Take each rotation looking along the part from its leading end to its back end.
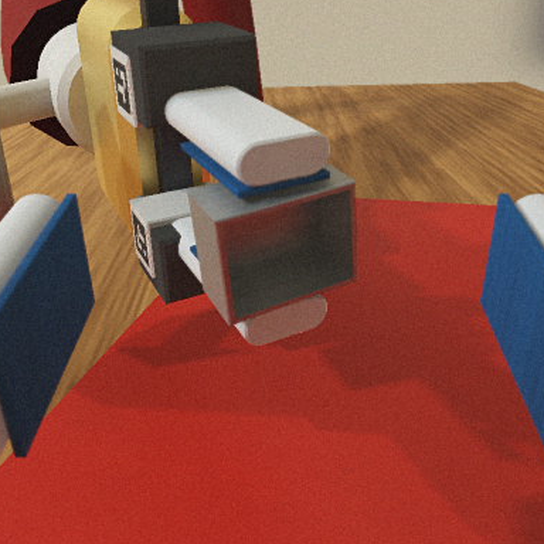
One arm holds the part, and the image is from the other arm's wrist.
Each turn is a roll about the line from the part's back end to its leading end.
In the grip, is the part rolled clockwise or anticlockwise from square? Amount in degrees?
anticlockwise, 4 deg
